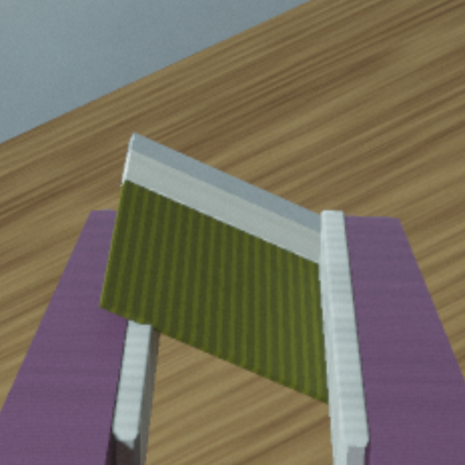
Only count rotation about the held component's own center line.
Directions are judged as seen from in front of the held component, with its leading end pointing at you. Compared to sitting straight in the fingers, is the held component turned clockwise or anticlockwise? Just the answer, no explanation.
Anticlockwise
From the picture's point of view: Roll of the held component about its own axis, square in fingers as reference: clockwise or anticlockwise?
Clockwise
